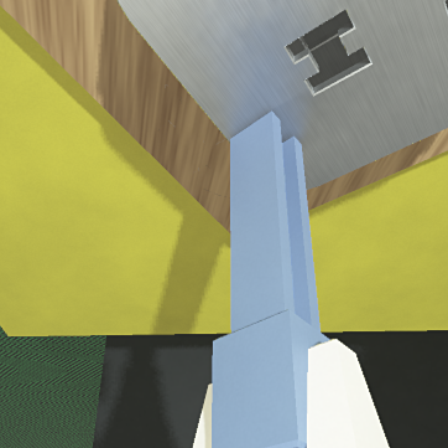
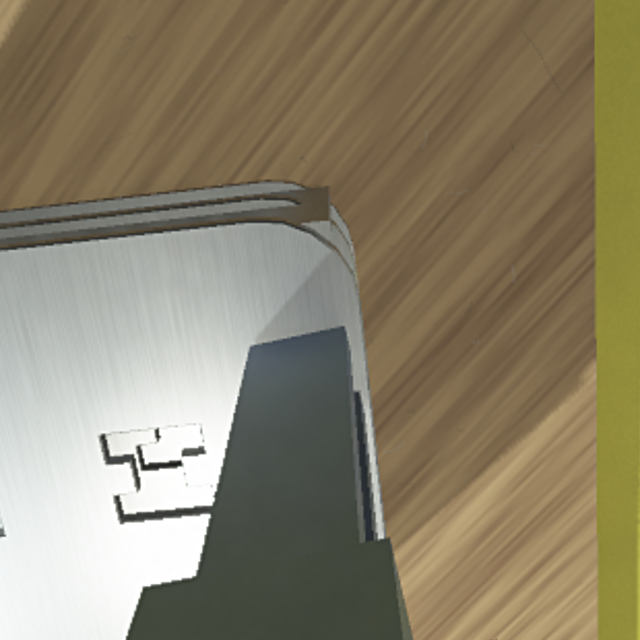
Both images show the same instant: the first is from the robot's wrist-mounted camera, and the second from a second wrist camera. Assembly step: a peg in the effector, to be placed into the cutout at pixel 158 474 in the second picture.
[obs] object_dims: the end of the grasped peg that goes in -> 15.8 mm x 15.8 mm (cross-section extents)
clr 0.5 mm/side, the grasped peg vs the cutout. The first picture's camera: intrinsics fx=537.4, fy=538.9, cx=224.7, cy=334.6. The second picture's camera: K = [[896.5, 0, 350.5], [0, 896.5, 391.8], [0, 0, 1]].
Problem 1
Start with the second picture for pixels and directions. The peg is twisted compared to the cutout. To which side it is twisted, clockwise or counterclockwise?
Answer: Counterclockwise
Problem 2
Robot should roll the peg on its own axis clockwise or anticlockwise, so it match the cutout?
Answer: clockwise
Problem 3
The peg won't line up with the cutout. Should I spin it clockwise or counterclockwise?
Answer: Spin it 6° clockwise.
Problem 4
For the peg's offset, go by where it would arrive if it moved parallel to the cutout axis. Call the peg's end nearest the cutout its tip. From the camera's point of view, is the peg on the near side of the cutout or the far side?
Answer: The near side.
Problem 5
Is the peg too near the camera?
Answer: Yes
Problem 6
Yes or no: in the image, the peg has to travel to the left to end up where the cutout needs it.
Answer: Yes
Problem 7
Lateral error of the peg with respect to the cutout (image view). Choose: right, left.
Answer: Right
